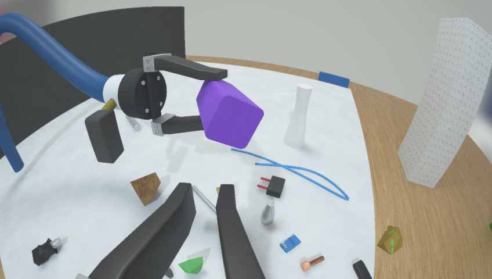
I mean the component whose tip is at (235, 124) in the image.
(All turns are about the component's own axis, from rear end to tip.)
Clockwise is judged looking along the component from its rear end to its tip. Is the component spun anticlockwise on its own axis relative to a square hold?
yes
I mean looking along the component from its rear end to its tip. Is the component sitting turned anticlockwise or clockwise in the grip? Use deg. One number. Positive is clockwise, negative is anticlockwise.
-26.3
